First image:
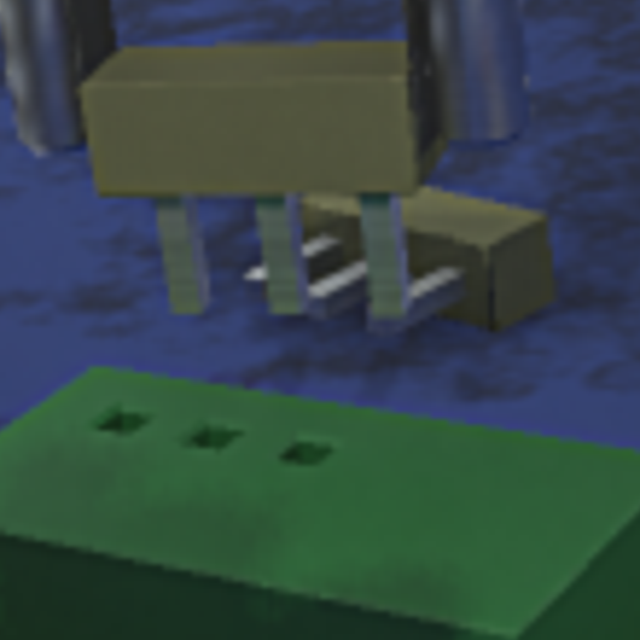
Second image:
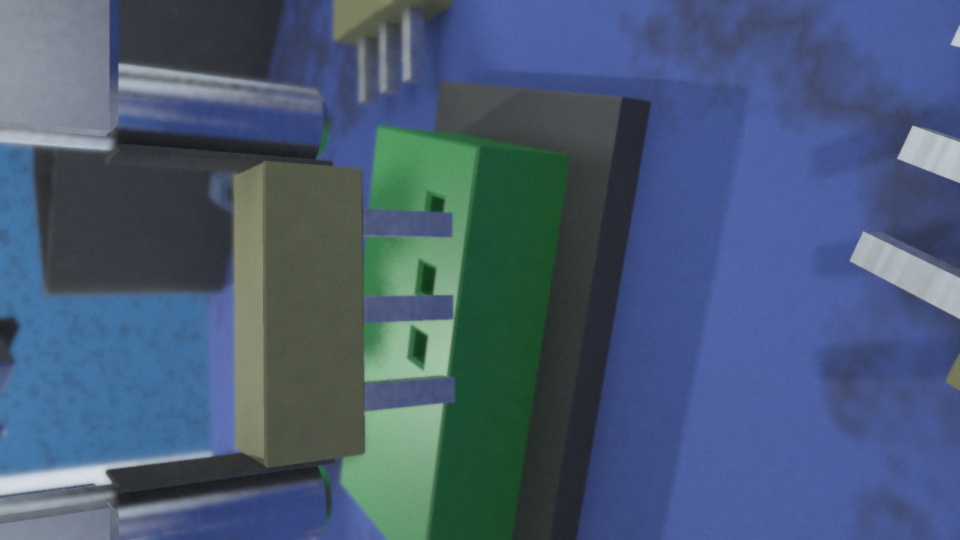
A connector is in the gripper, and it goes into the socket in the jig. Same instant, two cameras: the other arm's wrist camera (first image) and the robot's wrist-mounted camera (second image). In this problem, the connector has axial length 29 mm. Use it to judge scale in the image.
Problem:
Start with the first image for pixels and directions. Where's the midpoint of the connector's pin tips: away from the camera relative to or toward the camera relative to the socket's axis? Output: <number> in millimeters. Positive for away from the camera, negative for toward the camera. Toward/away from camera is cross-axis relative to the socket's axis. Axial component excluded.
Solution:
+16
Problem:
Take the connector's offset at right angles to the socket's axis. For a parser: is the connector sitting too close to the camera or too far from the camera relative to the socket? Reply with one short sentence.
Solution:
It is too far from the camera.
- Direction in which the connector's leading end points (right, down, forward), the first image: [0.12, 0.91, 0.40]
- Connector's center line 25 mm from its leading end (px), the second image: (281, 311)
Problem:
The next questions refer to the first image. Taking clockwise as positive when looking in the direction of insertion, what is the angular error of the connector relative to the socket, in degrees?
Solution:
-15°
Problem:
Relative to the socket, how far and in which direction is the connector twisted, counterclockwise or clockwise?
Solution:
It's twisted 15° counterclockwise.
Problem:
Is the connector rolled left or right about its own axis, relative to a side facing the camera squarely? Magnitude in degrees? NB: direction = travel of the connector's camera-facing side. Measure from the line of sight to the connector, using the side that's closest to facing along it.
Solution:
Left, 20 degrees
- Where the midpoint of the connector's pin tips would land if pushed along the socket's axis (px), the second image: (484, 305)
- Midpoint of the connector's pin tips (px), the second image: (447, 307)
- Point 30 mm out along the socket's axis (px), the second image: (251, 282)
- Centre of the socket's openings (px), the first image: (212, 433)
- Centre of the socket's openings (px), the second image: (425, 280)
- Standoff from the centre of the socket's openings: 7 mm
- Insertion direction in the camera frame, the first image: [0.12, 0.91, 0.40]
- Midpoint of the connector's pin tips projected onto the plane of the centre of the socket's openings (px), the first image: (298, 361)
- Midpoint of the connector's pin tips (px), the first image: (290, 308)
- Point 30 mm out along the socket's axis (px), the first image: (172, 175)
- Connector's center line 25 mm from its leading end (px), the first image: (262, 100)
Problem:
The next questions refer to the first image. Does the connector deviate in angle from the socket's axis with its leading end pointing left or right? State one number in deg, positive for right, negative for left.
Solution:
0
